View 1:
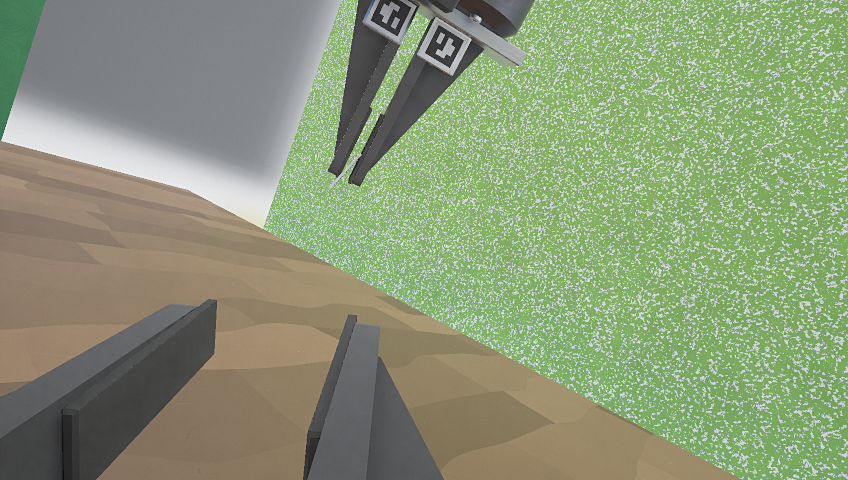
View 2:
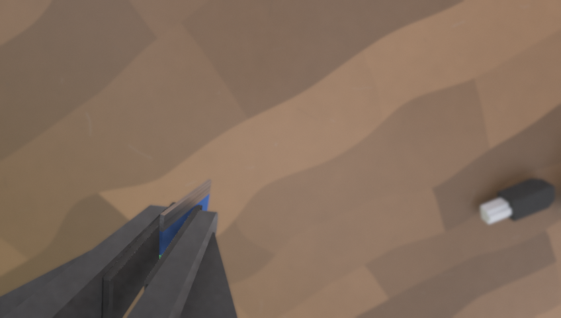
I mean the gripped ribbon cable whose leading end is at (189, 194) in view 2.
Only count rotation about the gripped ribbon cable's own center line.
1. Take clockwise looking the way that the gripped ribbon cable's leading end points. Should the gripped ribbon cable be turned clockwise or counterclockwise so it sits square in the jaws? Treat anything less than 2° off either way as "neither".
clockwise
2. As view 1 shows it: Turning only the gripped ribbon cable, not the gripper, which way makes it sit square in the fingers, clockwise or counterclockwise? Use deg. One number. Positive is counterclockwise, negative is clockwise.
16.7
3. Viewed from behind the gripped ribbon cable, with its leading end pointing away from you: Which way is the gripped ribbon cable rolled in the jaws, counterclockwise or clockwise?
counterclockwise
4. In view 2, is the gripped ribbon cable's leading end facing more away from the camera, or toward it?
toward
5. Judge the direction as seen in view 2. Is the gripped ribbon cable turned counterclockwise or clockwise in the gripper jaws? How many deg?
16.7° clockwise
